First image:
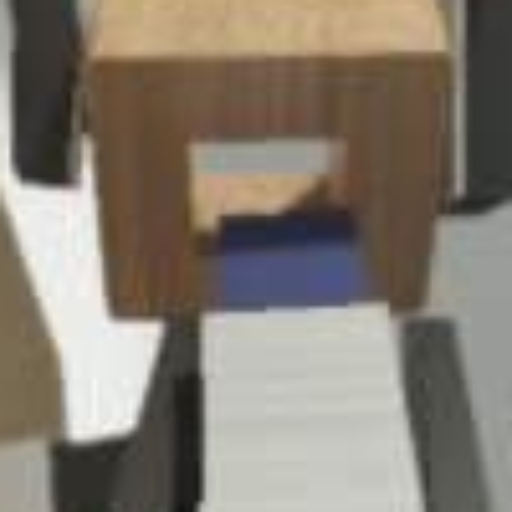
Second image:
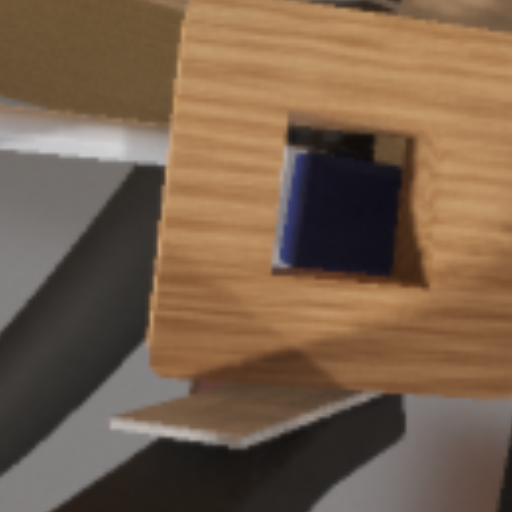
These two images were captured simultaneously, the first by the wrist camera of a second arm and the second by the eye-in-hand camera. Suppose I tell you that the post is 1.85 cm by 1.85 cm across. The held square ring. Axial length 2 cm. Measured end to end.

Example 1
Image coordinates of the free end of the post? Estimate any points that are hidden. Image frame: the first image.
(286, 250)
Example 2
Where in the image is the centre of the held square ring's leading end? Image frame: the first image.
(268, 201)
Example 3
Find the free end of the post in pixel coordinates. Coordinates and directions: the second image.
(363, 219)
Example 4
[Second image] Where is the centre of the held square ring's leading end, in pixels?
(331, 200)
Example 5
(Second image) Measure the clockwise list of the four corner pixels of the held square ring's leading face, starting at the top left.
(183, 13), (501, 60), (469, 375), (145, 352)
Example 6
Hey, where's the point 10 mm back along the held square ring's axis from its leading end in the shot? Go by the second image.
(344, 200)
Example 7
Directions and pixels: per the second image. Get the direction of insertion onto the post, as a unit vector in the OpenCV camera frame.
[-0.21, -0.01, 0.98]
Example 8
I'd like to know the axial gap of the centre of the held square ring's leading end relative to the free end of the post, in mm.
3.7
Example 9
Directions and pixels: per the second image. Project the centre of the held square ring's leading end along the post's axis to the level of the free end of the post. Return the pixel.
(326, 200)
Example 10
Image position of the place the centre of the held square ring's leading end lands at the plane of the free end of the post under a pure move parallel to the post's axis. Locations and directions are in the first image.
(269, 218)
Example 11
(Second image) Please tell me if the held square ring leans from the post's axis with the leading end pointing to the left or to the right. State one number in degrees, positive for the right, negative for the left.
-1
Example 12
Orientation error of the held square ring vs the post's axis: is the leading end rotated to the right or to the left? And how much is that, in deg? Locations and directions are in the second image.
1° left
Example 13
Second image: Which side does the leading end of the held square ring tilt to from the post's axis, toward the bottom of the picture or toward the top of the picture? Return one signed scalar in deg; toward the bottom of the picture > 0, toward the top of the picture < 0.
1
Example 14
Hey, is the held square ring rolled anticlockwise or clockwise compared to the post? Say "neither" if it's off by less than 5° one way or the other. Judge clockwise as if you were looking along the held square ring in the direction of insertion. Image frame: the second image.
neither
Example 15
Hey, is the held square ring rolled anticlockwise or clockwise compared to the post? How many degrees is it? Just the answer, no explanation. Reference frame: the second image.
3° anticlockwise
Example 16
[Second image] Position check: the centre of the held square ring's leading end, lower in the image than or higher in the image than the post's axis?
higher
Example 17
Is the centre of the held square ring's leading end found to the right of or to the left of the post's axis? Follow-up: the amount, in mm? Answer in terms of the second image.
5.9 mm left
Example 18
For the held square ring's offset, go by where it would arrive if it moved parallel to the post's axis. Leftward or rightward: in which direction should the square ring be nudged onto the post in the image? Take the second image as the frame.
Rightward
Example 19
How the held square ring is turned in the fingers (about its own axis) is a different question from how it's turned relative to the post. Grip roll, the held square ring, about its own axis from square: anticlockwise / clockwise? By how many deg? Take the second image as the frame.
7° clockwise
